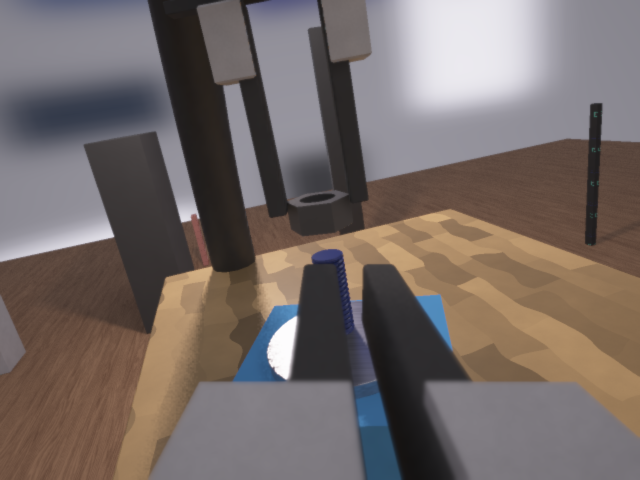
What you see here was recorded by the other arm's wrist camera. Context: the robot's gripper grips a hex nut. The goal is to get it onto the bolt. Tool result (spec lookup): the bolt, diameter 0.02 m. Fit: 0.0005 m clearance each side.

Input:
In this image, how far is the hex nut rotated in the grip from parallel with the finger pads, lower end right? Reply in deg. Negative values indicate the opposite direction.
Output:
-1
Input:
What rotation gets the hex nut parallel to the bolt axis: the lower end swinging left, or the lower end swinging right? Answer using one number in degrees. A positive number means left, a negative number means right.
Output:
-1
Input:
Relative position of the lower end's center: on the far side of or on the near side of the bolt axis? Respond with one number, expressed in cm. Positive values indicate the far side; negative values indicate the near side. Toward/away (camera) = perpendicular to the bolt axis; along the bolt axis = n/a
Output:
-0.01
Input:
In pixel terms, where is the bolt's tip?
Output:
(326, 254)
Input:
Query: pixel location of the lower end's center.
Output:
(321, 226)
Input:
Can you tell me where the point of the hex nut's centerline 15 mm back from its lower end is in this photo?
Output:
(317, 201)
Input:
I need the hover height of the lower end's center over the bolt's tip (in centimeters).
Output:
1.78 cm
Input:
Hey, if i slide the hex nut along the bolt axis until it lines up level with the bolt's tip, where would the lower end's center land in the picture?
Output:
(326, 254)
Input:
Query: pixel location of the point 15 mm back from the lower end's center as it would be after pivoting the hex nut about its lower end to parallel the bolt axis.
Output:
(317, 201)
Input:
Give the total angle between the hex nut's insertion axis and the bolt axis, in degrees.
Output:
1°
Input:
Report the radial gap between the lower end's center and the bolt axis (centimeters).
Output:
0.02 cm
